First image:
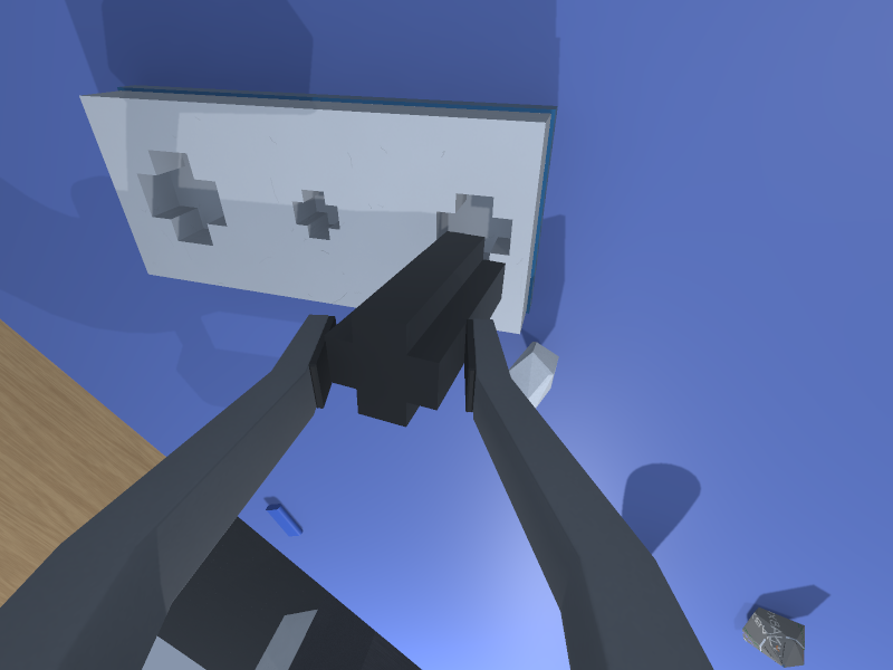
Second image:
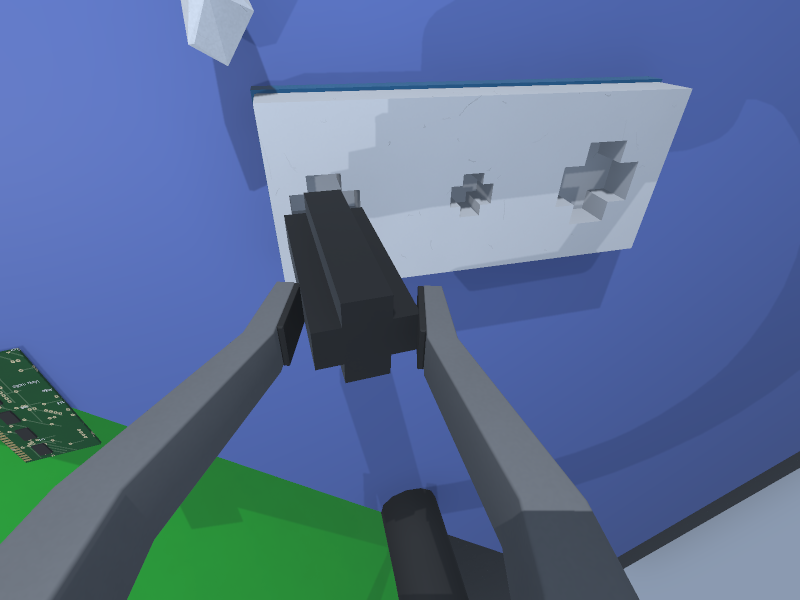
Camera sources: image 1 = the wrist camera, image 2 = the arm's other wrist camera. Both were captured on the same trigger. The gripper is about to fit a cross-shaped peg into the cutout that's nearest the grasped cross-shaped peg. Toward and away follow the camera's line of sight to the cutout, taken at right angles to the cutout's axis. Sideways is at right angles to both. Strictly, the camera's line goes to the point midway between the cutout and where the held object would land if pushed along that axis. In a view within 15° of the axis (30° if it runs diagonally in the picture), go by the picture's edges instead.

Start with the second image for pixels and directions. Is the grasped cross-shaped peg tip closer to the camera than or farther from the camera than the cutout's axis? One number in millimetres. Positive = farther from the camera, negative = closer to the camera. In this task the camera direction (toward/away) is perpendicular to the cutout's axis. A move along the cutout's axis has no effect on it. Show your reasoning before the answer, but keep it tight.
The second image: tip at [325, 227], cutout at [326, 208]
The first image: tip at [463, 274], cutout at [472, 233]
Let g be the gap along the axis, d the offset away from the second image's camera, and s the offset to the right in the second image
s ≈ -2.2 mm
In the second image it looks 5.8 mm out along the axis: 0.39 g + 0.92 d + 0.02 s = 5.8
In the first image it looks 12.1 mm out along the axis: 0.41 g - 0.73 d + 0.55 s = 12.1
Solving: g = 24.9 mm, d = -4.2 mm
=> -4.2

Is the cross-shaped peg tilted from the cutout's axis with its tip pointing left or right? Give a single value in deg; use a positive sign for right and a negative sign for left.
-3

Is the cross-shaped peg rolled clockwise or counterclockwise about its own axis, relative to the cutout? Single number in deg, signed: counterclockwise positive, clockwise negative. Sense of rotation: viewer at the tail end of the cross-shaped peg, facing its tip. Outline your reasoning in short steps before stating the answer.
Across its tip, its midline runs from [286, 231] to [362, 222]
Matched to the cutout, that would run from [286, 232] to [362, 222]
So it's rolled about 1° clockwise
=> -1

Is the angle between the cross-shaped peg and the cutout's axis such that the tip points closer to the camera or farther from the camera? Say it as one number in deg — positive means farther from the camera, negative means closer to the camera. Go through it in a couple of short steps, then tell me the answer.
Tip at [325, 227]
50 mm back along its center line: [360, 320]
If it were straight, that would be at [347, 313]
The difference has a component of 11.1 px farther from the camera
At about 3.15 px/mm, that's 11.1 / 3.15 = 3.5 mm
Its tail end leans asin(3.5 / 50) = 4° that way, so its tip points closer to the camera
=> -4
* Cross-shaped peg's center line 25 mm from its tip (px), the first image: [435, 307]
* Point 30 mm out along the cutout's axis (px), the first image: [450, 268]
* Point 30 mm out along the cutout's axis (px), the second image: [336, 242]
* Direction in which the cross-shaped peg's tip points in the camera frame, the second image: [-0.31, -0.60, 0.73]
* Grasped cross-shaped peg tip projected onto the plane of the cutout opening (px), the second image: [318, 199]
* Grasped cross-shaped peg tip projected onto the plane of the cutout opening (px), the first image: [480, 244]

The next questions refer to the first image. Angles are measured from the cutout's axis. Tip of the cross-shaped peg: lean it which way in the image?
Left

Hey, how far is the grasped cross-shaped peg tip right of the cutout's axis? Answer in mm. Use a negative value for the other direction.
4.2

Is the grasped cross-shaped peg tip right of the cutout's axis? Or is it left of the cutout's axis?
Right

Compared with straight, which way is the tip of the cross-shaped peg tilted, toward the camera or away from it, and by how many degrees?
Away from the camera, 2°

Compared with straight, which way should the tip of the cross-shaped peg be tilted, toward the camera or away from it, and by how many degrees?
Toward the camera, 2°
